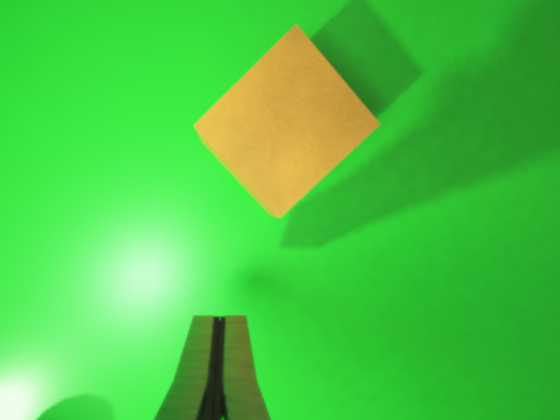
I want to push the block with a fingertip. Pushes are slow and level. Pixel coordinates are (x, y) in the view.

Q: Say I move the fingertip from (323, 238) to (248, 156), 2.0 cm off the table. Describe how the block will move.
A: It slides, and turns clockwise by about 45° (seen from above).
